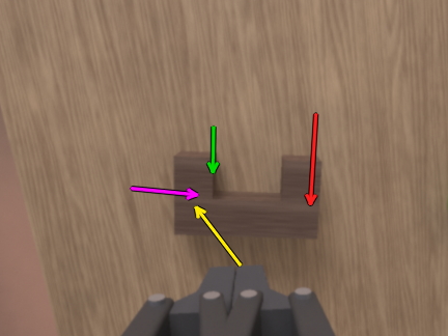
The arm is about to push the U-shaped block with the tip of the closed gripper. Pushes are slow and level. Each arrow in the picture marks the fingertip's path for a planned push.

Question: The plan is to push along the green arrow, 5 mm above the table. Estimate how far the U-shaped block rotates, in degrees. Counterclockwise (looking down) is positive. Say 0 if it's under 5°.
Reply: 20
